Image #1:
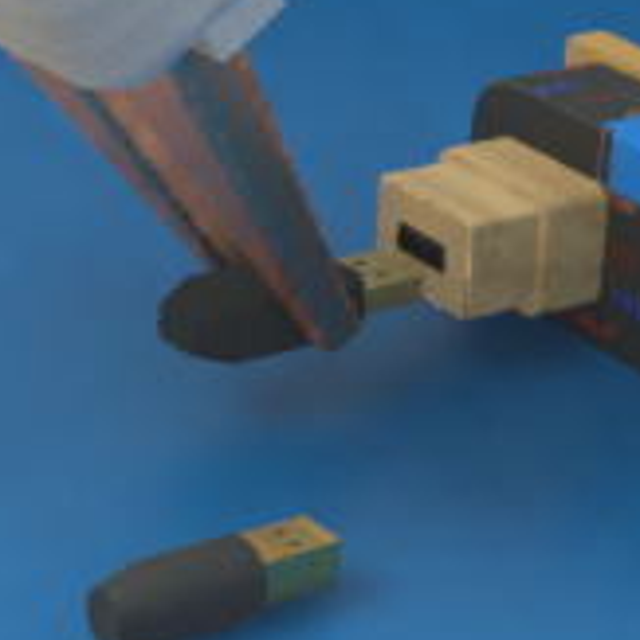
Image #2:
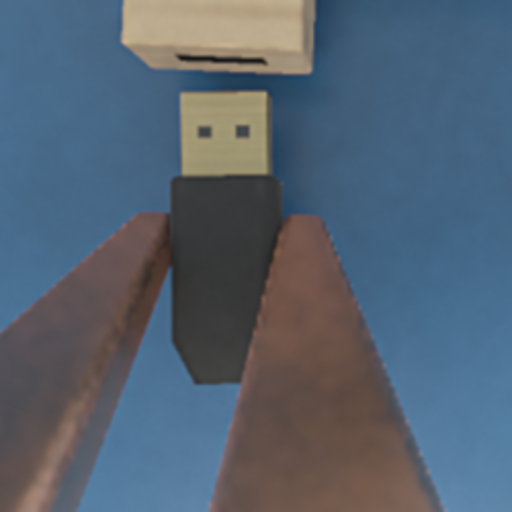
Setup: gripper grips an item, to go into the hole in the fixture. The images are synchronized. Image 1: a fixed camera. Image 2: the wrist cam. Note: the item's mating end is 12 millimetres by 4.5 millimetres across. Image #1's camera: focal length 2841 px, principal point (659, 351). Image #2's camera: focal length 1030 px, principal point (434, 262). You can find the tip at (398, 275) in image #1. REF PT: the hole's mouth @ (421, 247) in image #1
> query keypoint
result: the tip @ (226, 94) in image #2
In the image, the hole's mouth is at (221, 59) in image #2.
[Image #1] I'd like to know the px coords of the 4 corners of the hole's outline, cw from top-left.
(398, 219), (446, 246), (444, 275), (396, 247)
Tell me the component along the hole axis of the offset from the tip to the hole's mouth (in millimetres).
4
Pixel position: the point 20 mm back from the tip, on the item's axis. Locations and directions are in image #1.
(292, 300)
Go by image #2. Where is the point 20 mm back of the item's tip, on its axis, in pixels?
(228, 235)
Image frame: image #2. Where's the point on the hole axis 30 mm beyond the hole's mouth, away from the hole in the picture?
(213, 277)
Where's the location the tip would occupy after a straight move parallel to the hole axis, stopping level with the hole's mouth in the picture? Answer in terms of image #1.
(420, 270)
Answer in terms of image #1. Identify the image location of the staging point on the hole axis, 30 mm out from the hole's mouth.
(255, 284)
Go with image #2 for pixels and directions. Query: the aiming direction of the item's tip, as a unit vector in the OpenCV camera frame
[-0.02, -1.00, 0.04]
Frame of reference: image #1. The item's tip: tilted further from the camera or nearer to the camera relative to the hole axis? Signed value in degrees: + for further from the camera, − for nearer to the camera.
3.1
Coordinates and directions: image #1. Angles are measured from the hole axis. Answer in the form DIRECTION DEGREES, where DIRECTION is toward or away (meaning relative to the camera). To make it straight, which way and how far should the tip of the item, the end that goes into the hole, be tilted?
toward 3.1
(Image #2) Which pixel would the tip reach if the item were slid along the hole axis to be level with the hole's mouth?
(227, 65)
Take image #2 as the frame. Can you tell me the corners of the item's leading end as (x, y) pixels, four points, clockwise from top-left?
(180, 91), (266, 90), (271, 96), (187, 98)
